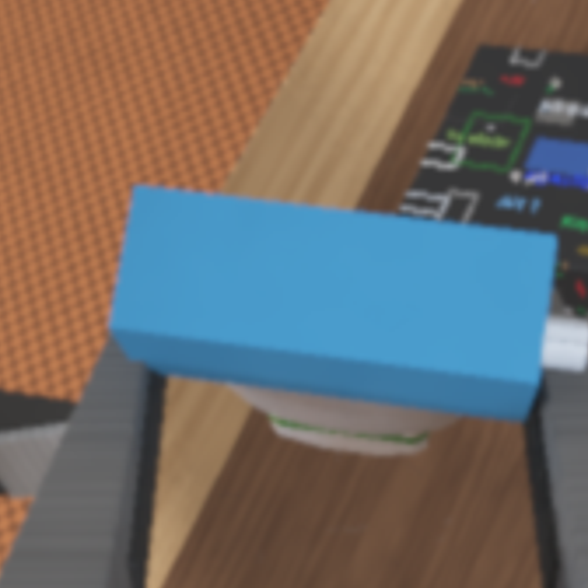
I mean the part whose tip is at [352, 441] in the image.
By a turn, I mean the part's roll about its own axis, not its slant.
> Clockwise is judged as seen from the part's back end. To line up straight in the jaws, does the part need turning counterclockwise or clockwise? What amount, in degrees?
counterclockwise, 8.8°
